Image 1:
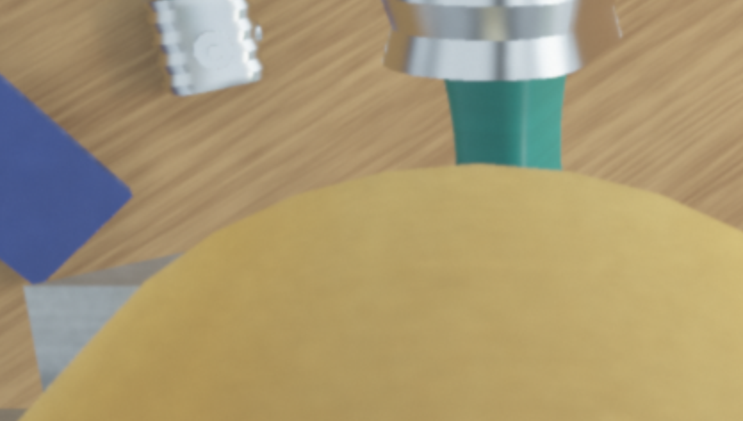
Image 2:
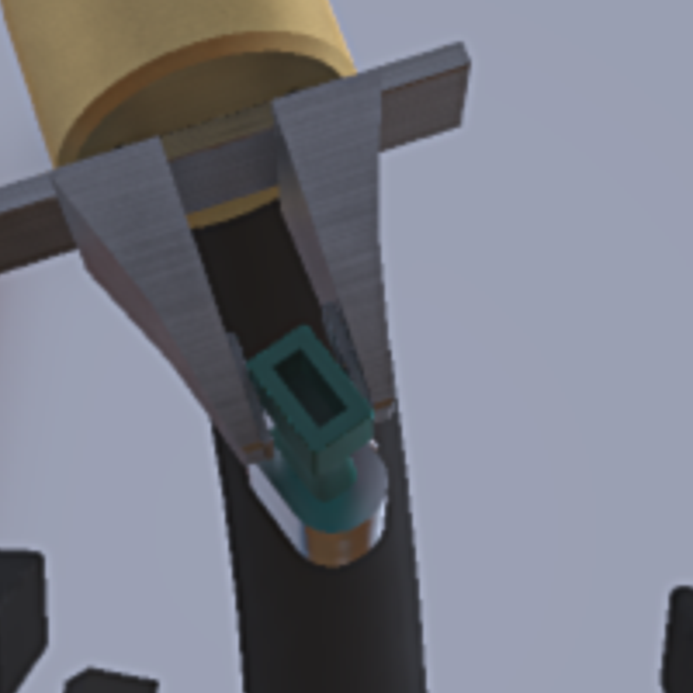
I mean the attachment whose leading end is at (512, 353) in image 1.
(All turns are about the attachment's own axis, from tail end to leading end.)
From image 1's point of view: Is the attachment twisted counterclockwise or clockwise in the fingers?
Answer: clockwise
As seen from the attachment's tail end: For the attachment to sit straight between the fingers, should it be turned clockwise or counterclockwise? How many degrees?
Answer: 17 deg counterclockwise
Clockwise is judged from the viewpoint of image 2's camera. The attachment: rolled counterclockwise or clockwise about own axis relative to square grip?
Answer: counterclockwise
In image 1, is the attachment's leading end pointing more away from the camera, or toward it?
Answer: away
